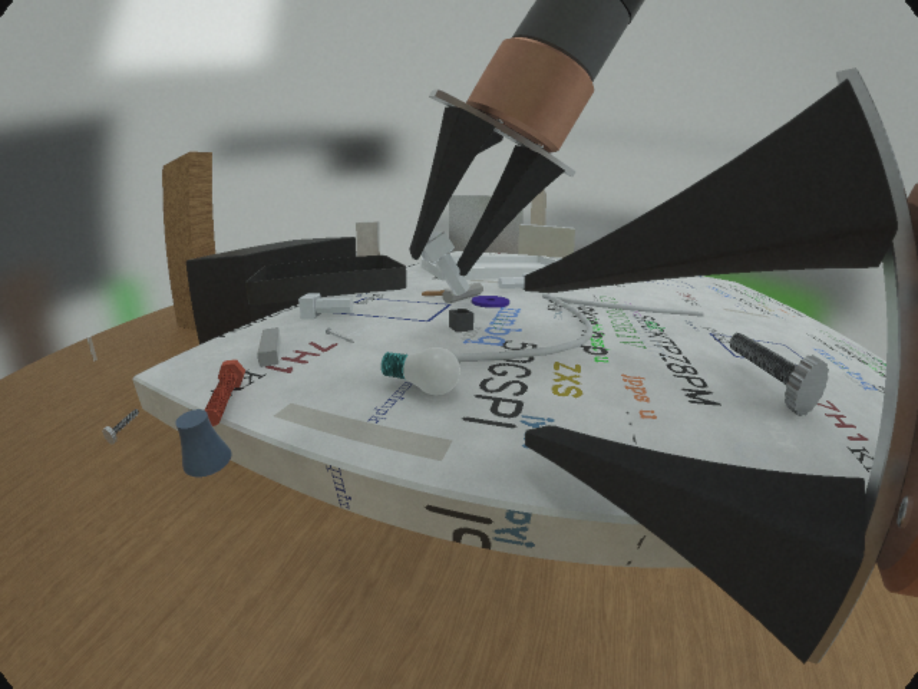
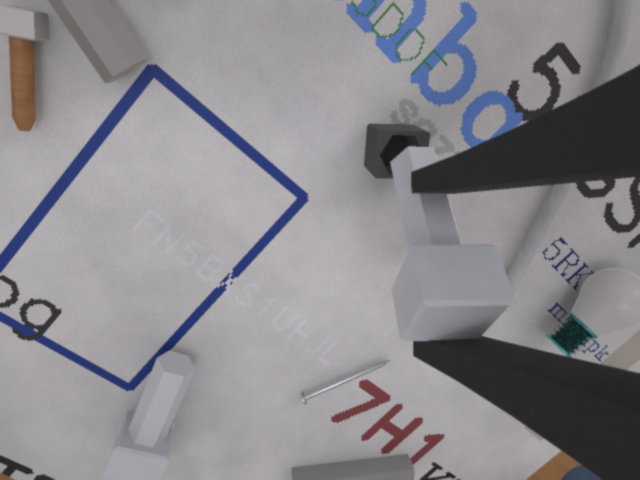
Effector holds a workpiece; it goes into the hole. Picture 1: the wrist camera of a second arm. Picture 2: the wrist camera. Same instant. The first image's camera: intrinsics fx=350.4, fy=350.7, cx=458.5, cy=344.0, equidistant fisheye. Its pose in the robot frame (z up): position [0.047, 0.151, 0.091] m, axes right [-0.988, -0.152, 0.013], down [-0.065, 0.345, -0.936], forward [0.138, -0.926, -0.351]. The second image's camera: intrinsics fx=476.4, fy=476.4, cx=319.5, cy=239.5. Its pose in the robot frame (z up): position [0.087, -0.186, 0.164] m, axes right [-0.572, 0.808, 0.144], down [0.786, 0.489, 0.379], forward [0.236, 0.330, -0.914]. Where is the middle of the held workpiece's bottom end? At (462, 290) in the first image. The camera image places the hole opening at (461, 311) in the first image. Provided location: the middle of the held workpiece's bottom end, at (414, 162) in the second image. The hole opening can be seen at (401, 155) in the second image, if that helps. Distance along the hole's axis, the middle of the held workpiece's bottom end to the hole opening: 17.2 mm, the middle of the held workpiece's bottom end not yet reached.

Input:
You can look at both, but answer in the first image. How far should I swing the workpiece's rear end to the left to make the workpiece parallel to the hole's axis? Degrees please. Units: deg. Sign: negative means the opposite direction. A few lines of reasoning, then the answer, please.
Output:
Tip at (462, 290)
50 mm back along its center line: (430, 240)
If it were straight, that would be at (463, 229)
The difference has a component of 32.4 px to the left
At about 1.28 px/mm, that's 32.4 / 1.28 = 25.3 mm
Its rear end leans asin(25.3 / 50) = 30° that way, so its tip points to the right
Final answer: -30
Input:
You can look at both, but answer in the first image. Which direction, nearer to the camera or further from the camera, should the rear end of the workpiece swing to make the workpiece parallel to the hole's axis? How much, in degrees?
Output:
Further, 13°
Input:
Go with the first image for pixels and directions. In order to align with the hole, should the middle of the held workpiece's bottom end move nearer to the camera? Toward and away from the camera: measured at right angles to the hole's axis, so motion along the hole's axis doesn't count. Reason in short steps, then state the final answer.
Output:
The first image: tip at (462, 290), hole at (461, 311)
The second image: tip at (414, 162), hole at (401, 155)
Let g be the gap along the axis, d the offset away from the first image's camera, and s the offset to the right in the first image
s ≈ 0.7 mm
In the first image it looks 17.1 mm out along the axis: 0.97 g + 0.26 d = 17.1
In the second image it looks 4.4 mm out along the axis: 0.37 g - 0.92 d - 0.13 s = 4.4
Solving: g = 17.1 mm, d = 2.0 mm
Final answer: Yes
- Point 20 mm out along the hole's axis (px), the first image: (461, 287)
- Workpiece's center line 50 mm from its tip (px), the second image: (453, 318)
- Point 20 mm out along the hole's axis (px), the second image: (422, 170)
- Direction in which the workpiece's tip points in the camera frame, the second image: [-0.07, -0.82, 0.57]
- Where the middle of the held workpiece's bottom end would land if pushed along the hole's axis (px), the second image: (397, 150)
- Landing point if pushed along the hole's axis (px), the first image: (462, 310)
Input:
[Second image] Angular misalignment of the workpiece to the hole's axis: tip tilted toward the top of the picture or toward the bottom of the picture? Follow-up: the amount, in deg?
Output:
Up, 33°
